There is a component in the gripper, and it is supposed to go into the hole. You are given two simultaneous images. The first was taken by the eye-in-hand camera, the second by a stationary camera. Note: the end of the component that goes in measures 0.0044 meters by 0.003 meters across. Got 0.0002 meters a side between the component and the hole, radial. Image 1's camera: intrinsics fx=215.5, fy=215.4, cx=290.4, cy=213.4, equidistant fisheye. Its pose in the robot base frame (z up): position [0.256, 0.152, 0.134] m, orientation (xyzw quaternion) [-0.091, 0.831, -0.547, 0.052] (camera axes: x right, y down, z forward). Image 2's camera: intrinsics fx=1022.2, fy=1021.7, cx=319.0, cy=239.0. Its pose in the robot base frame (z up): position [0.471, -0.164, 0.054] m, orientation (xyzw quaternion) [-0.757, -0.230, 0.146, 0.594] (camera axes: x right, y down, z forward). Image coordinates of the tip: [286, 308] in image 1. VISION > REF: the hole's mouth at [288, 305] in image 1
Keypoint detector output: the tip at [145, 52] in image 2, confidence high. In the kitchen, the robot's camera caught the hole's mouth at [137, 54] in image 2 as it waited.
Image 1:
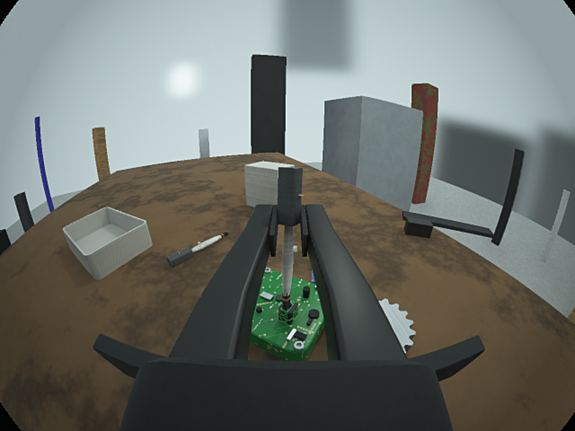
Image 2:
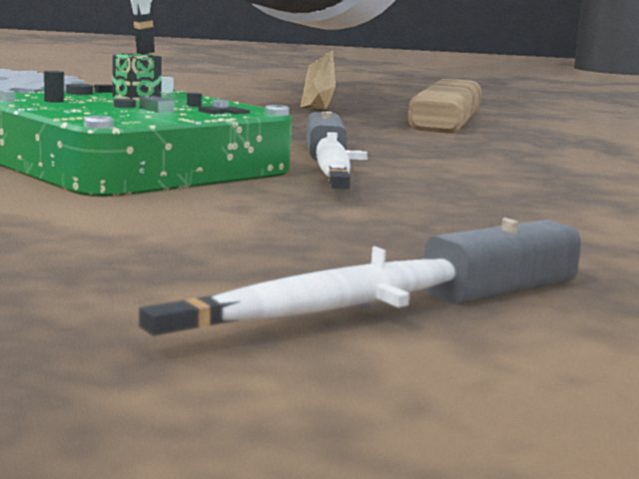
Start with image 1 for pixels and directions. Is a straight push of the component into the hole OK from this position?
No. Swing the component's upper end 8.8° toward the camera, pivoting on its tip. Shift the component 1.4 mm right and 2.5 mm away from the camera. Then push it straight in.
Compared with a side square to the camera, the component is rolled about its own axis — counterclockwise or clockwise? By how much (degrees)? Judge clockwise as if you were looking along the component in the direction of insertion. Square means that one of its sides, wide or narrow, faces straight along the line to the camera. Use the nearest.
Unclear from this view: somewhere between 55.0° clockwise and 8.0° clockwise. A closer look or another angle would help.
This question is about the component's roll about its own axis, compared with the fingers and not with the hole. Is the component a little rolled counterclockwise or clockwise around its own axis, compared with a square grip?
Clockwise
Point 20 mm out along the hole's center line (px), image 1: [288, 283]
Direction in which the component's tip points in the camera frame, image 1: [-0.03, 0.97, 0.25]
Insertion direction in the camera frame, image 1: [-0.01, 0.92, 0.40]
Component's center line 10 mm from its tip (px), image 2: [142, 17]
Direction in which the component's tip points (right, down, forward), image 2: [0.02, 0.92, 0.38]
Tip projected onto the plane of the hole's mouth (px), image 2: [145, 54]
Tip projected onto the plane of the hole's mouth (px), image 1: [286, 308]
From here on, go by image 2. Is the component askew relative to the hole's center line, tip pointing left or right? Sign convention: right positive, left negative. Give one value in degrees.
5.3
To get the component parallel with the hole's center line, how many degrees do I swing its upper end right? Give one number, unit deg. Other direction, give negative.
5.3
